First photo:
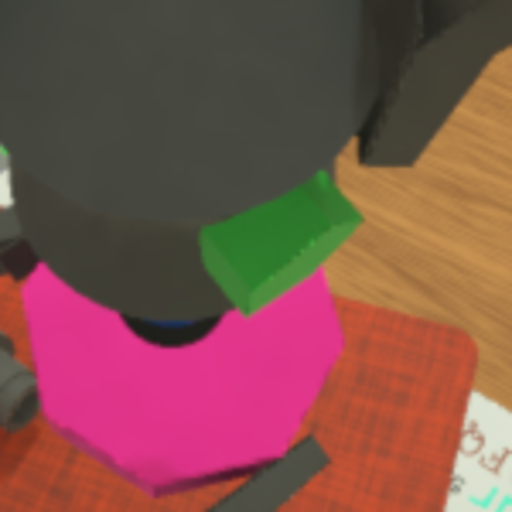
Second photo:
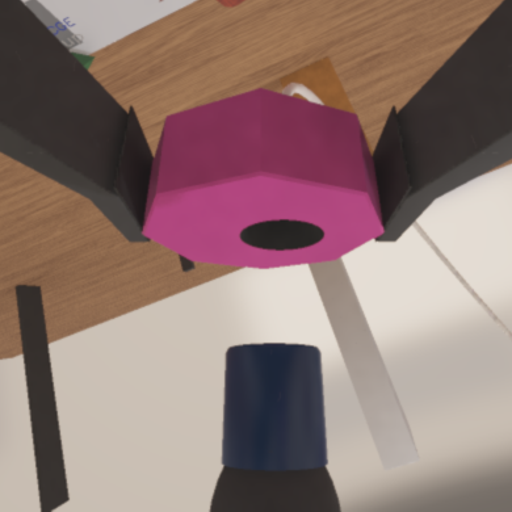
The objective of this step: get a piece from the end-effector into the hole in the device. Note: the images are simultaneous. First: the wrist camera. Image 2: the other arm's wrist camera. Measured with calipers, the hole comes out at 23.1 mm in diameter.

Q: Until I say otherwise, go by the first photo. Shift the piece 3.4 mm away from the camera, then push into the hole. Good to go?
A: Yes. It's already straight, so go ahead.
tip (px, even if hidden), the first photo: (171, 264)
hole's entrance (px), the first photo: (171, 290)
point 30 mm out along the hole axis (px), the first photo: (172, 243)
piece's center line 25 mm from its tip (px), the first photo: (171, 215)
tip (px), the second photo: (273, 348)
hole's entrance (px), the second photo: (281, 236)
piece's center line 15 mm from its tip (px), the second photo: (274, 421)
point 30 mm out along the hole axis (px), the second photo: (284, 354)
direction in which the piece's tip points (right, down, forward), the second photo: [0.00, -0.89, 0.45]
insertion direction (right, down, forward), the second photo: [0.00, -0.89, 0.45]
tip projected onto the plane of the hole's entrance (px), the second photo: (271, 233)
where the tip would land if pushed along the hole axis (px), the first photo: (171, 307)
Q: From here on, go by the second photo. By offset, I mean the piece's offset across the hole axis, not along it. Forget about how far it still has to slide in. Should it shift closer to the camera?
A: No
